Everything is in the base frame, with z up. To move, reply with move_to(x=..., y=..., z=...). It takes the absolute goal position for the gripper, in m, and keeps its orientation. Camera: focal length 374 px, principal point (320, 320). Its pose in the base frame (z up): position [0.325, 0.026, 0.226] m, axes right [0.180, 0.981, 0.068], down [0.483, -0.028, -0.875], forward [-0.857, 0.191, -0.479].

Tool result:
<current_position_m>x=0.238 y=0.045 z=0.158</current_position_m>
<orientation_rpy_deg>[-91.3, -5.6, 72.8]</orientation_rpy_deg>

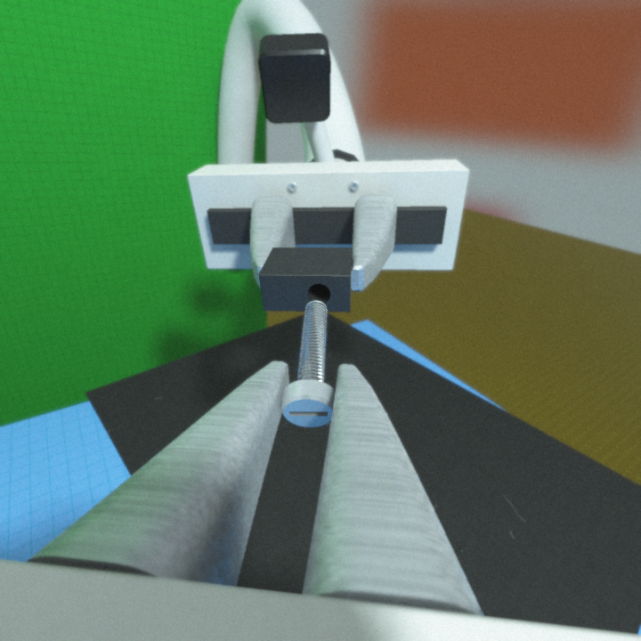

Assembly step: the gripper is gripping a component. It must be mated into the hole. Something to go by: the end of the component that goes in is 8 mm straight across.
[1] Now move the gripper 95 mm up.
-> move_to(x=0.238, y=0.045, z=0.253)
